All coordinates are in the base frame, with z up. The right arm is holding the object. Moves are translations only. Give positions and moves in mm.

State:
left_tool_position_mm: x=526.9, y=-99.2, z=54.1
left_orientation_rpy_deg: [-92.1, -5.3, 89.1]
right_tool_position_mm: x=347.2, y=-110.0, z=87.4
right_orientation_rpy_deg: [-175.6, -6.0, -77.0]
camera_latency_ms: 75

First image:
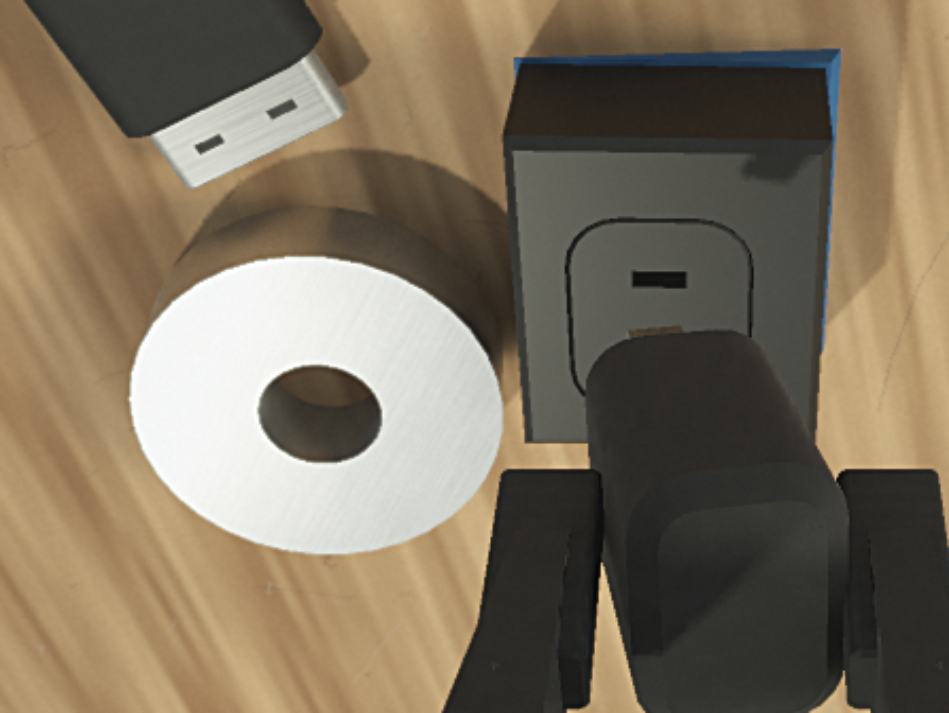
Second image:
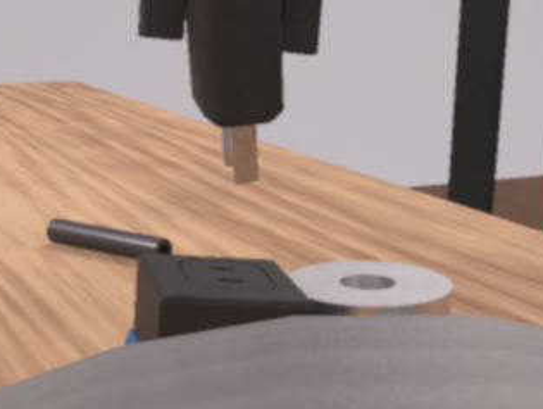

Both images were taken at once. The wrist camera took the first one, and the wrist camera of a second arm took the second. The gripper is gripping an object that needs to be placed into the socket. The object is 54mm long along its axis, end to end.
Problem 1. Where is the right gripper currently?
x=347.2, y=-110.0, z=87.4
